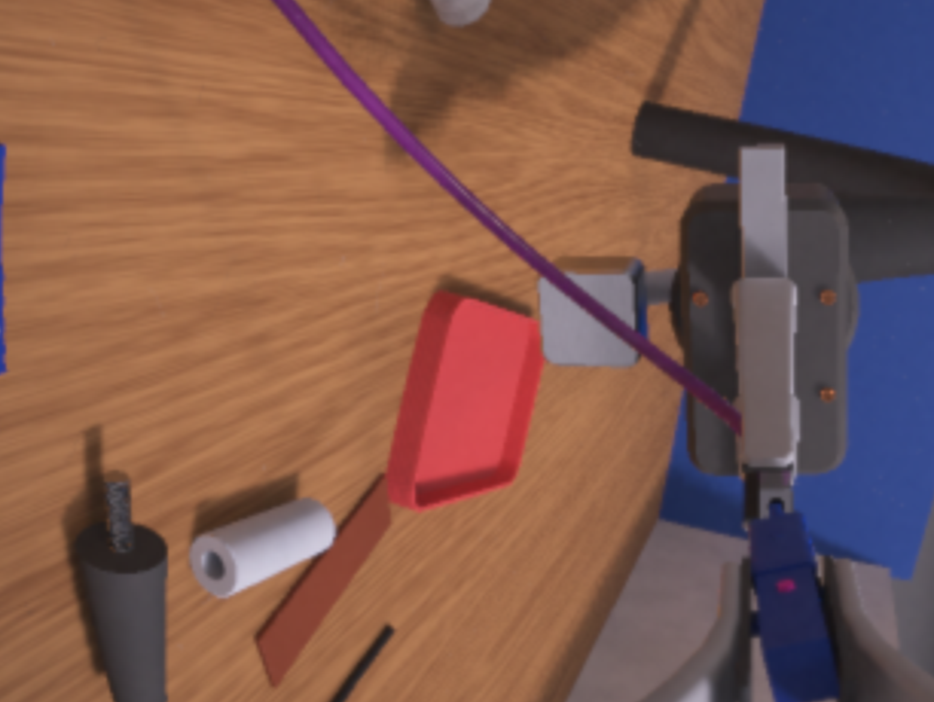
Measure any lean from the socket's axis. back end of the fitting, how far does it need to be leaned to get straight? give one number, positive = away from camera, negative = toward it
+6°

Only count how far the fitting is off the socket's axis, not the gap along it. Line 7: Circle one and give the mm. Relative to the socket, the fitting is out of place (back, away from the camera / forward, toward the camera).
Forward, toward the camera, 3.2 mm

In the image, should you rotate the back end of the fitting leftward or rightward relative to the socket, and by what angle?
Leftward, 2°
